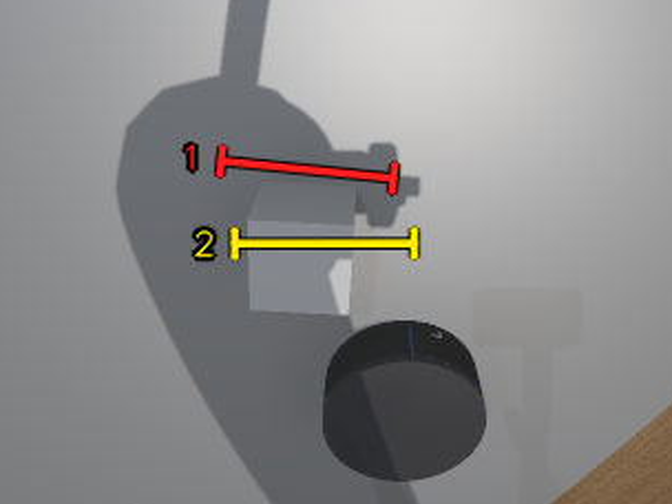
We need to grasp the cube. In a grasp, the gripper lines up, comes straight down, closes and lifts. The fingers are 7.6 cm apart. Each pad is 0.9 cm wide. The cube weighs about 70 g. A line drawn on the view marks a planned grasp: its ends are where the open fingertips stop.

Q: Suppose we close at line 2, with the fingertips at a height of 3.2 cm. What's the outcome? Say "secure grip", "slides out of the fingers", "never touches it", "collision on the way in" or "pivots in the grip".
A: secure grip
